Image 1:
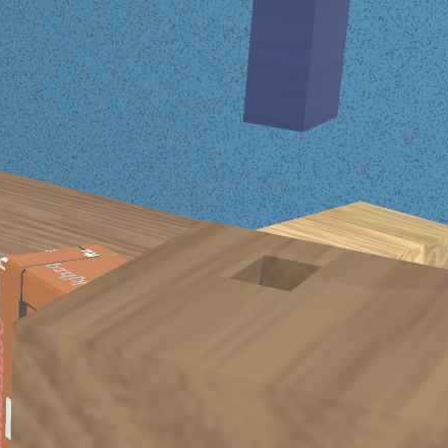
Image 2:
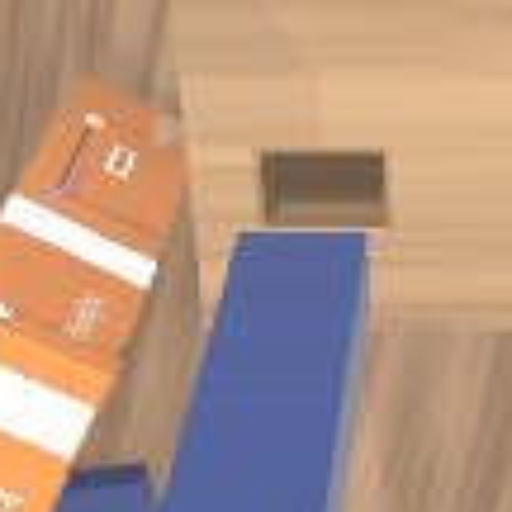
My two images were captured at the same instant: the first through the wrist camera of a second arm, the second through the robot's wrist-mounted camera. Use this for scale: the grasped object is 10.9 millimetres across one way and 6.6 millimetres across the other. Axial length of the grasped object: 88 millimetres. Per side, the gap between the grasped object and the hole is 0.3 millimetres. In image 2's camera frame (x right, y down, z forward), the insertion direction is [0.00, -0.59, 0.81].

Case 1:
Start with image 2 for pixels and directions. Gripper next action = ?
It's lined up and straight, so slide it straight in.
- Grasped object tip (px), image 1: (291, 119)
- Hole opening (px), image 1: (275, 268)
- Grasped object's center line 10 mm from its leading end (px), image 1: (301, 23)
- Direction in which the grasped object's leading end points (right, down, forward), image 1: [-0.10, 0.94, 0.34]
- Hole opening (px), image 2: (323, 193)
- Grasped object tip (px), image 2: (305, 267)
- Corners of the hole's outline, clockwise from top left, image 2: (258, 156), (383, 156), (386, 229), (264, 229)
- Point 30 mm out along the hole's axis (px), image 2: (292, 339)
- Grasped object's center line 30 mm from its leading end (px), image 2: (268, 443)
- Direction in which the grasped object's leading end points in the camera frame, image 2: [0.00, -0.59, 0.81]
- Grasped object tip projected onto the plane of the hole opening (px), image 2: (321, 192)
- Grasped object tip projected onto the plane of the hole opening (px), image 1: (276, 268)
